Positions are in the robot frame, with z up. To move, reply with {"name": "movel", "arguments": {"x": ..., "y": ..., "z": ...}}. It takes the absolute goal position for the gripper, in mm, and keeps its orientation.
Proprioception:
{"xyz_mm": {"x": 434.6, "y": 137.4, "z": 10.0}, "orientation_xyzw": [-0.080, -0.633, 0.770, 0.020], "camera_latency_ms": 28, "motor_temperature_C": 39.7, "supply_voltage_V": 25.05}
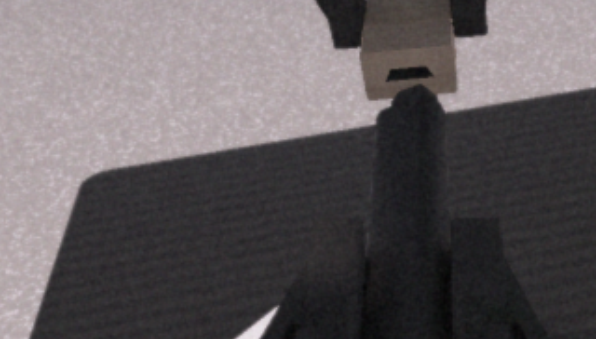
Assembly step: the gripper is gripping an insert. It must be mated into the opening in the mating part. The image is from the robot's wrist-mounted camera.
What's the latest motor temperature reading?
39.7 C
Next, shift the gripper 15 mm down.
{"name": "movel", "arguments": {"x": 434.6, "y": 137.4, "z": -5.0}}
